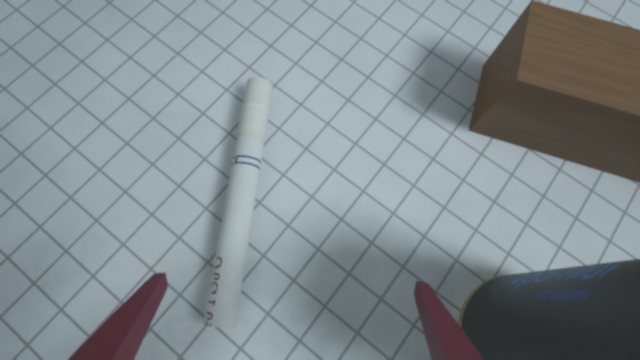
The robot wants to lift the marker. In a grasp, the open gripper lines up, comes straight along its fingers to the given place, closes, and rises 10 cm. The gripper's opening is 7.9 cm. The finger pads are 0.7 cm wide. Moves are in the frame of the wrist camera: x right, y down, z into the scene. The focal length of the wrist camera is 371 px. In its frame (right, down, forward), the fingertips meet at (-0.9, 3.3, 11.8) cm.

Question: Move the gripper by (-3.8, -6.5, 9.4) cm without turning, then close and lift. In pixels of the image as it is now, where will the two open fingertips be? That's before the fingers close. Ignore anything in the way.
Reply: (168, 121) and (307, 127)

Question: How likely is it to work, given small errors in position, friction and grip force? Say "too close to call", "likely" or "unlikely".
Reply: unlikely

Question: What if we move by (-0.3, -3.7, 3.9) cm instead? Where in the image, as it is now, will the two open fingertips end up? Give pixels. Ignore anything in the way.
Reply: (198, 166) and (384, 173)

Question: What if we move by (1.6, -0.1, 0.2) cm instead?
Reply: (218, 274) and (461, 282)
